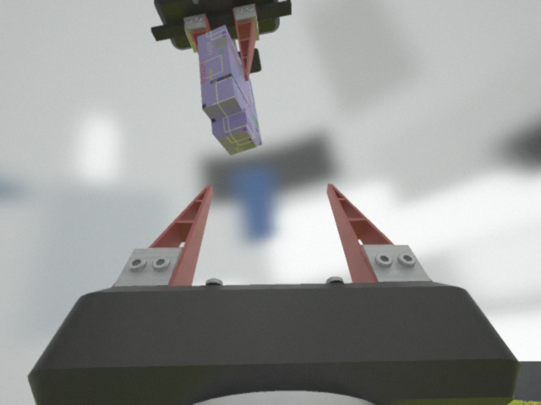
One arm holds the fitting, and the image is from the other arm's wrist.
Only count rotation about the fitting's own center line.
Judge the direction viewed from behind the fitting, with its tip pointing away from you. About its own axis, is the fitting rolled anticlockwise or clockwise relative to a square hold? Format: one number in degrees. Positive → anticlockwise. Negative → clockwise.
-12
